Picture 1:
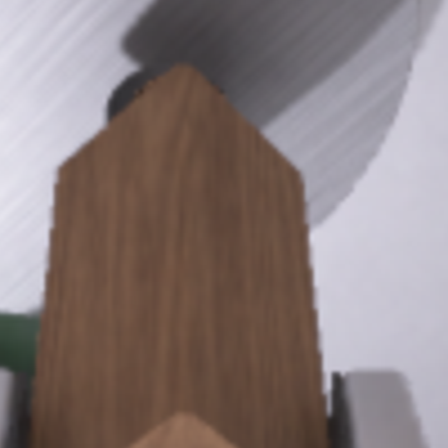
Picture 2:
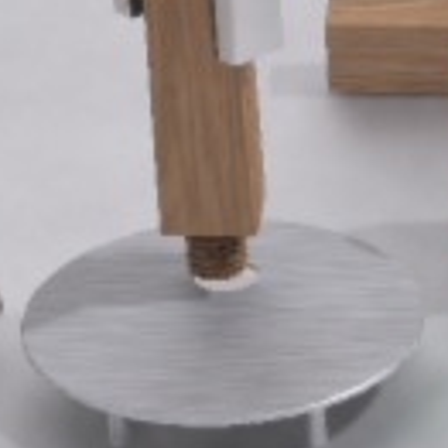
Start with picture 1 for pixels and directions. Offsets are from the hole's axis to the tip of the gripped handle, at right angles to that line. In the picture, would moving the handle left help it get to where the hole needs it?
Yes

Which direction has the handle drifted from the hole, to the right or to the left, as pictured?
It has drifted to the right.

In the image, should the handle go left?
Yes
